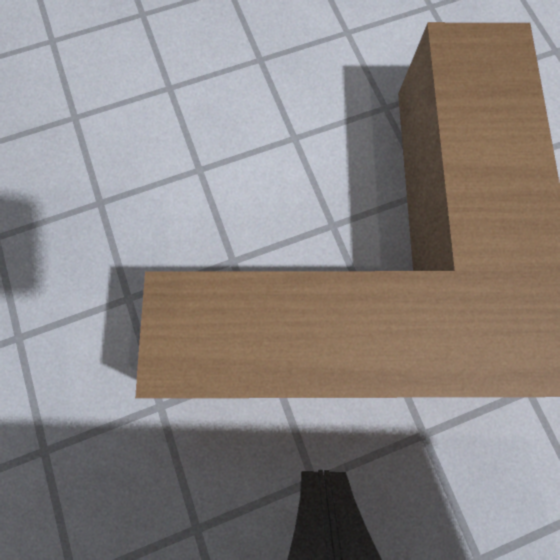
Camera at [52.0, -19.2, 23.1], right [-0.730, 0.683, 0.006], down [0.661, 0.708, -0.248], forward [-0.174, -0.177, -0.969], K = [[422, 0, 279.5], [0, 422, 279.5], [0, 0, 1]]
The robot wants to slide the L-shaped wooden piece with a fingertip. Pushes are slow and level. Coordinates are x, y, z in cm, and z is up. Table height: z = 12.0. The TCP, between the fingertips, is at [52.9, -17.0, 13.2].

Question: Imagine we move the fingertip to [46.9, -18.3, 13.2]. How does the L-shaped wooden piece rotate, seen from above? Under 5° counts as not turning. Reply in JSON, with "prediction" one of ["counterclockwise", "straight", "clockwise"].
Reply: {"prediction": "counterclockwise"}
